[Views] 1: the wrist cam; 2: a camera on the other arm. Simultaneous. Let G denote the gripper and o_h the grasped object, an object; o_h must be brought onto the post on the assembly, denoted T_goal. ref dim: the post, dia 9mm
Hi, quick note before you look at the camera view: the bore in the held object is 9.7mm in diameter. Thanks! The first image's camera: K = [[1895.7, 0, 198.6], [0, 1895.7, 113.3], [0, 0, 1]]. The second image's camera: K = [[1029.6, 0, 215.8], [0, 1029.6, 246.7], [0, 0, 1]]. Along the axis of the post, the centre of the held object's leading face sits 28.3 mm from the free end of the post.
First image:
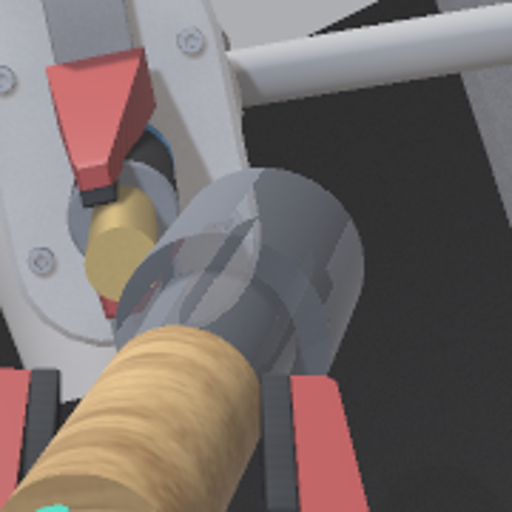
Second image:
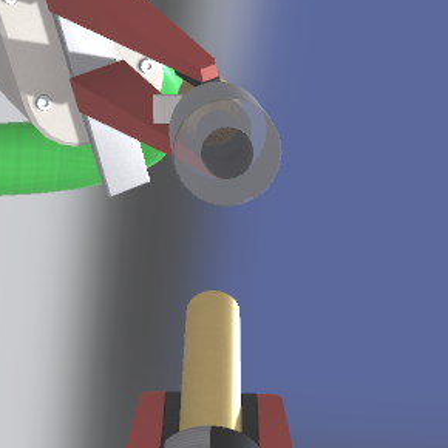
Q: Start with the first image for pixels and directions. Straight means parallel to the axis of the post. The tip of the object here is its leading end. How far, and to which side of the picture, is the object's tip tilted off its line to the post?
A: 13.8° to the right
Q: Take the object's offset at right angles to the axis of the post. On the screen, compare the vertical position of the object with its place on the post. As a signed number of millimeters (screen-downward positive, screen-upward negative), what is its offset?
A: -5 mm
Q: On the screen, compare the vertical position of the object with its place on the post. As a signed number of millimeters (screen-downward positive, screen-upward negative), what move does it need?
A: +5 mm
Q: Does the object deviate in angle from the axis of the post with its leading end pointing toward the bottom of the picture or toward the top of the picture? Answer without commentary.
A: Up
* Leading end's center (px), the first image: x=267, y=261
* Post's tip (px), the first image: x=122, y=264
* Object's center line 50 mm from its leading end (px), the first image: x=158, y=444
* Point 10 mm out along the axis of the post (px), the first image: x=121, y=279
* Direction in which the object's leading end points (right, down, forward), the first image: [0.21, -0.21, 0.95]
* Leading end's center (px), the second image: x=227, y=153
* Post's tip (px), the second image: x=213, y=312
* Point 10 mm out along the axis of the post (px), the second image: x=213, y=280
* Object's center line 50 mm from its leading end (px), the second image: x=210, y=112
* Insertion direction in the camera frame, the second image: [-0.01, 0.51, -0.86]
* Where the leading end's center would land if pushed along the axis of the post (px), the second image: x=227, y=230
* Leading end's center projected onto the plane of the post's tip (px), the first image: x=251, y=220
